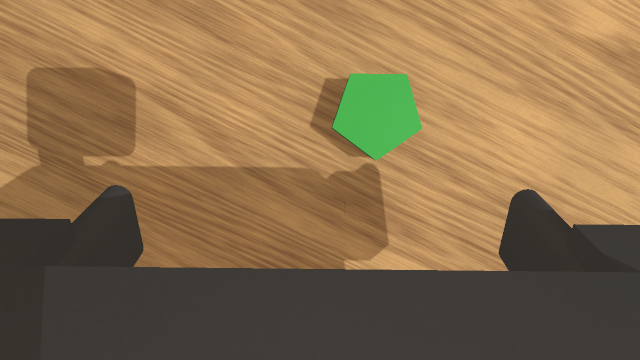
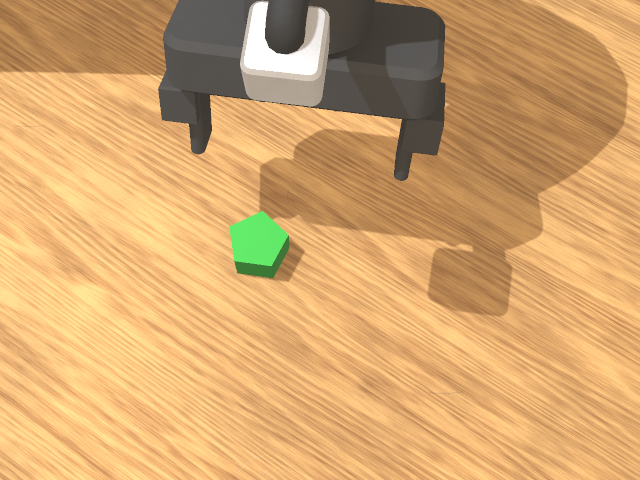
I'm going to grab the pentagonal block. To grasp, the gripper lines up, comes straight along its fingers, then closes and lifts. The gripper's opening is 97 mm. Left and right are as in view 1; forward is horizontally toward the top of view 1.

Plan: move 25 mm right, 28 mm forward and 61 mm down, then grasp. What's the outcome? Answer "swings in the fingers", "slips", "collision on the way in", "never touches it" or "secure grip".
secure grip
